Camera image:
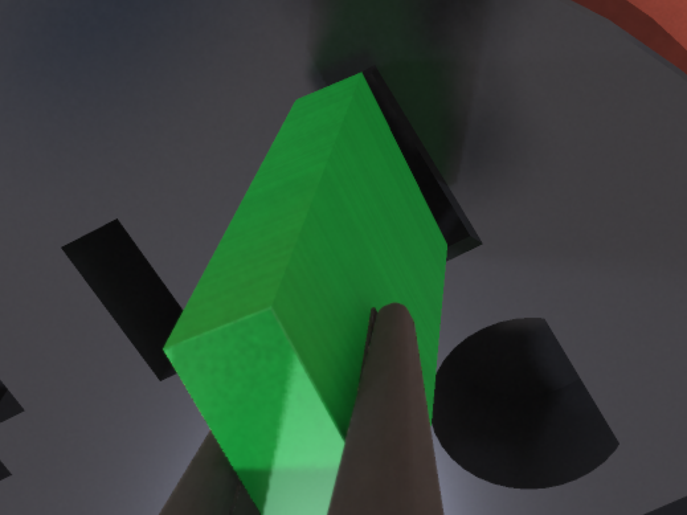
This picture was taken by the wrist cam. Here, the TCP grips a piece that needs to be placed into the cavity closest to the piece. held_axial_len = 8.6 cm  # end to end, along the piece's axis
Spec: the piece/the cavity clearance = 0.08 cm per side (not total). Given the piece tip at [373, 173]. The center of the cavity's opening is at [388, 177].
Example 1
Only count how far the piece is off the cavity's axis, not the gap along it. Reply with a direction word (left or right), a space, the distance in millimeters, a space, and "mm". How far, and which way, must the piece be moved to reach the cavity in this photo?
right 3.3 mm

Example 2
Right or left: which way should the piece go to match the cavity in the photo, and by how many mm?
Right, 3.3 mm

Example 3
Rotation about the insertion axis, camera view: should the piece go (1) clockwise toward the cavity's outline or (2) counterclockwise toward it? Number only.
2

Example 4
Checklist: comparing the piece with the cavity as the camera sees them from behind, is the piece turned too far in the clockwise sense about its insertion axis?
Yes

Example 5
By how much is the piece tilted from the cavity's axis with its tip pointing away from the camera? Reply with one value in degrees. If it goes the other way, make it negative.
+1

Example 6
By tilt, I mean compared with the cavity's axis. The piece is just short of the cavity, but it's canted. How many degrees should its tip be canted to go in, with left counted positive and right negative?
+2°

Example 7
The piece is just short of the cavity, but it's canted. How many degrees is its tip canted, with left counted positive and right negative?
-2°

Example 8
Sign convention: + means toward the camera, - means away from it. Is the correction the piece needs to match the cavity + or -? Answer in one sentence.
The correction is -.

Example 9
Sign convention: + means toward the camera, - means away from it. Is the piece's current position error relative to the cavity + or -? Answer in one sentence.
The error is +.
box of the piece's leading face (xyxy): [296, 71, 447, 269]
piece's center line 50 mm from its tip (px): [336, 307]
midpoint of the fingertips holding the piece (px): [333, 338]

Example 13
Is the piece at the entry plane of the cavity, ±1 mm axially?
no
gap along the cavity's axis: 7.7 mm
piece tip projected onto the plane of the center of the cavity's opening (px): [376, 157]
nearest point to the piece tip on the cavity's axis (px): [386, 194]
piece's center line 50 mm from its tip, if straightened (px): [344, 315]
